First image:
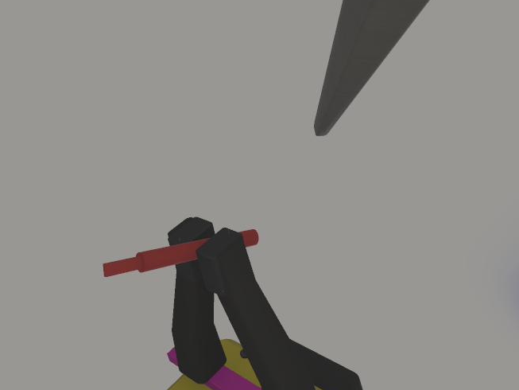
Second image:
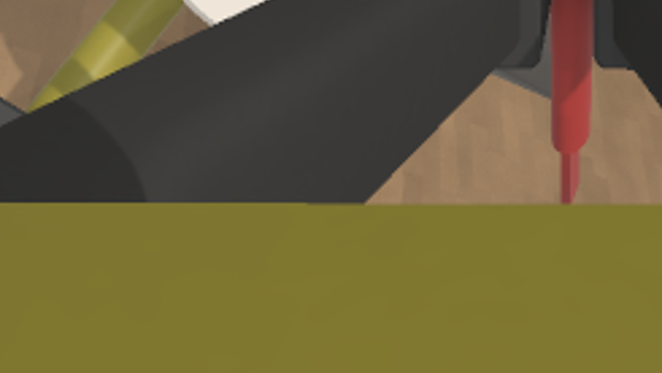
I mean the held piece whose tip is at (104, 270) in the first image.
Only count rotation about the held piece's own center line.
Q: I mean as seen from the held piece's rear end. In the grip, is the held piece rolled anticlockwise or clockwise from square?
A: Clockwise
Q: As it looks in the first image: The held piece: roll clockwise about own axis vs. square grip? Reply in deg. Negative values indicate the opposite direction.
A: -16
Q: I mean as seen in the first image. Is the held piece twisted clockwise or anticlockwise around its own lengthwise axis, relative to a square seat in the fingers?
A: Anticlockwise
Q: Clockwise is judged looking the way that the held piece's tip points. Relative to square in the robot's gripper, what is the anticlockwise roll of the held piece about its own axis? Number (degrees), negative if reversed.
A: -16
